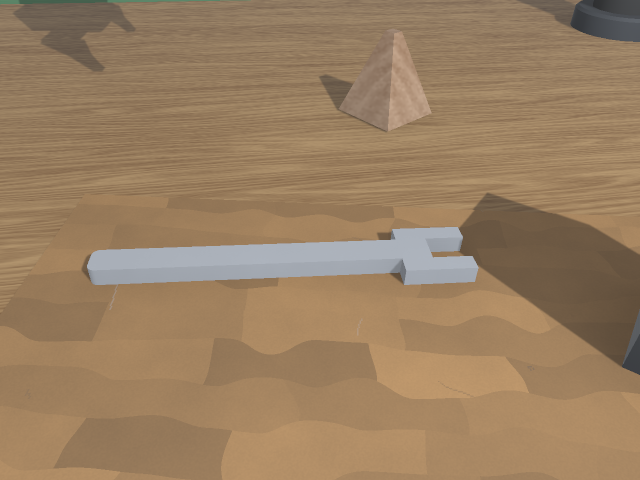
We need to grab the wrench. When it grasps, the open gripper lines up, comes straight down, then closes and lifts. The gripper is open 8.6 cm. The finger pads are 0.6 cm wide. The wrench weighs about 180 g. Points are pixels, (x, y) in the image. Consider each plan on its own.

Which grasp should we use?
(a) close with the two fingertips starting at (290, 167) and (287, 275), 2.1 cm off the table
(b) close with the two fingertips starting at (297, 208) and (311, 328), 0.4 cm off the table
(b)

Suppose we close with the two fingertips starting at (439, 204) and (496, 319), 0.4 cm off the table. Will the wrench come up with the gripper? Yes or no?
Yes

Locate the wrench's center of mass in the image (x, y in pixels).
(301, 259)

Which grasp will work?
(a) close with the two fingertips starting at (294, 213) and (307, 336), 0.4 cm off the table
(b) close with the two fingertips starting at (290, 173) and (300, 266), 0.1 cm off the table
(a)
